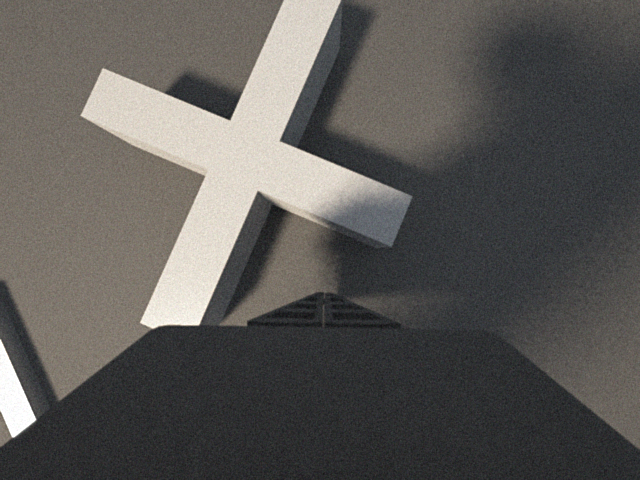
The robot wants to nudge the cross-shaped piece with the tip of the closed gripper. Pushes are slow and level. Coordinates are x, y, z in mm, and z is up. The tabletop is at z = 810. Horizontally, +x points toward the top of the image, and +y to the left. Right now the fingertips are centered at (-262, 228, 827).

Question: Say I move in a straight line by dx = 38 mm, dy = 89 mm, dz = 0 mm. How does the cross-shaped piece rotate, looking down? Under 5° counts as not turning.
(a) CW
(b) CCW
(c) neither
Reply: a

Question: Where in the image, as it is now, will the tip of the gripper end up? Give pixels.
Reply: (139, 227)

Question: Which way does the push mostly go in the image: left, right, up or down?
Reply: left

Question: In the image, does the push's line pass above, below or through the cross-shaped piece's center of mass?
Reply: Below it

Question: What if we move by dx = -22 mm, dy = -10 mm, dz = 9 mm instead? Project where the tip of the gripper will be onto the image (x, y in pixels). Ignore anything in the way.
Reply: (347, 362)

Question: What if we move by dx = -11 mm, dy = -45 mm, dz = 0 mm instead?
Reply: (420, 330)
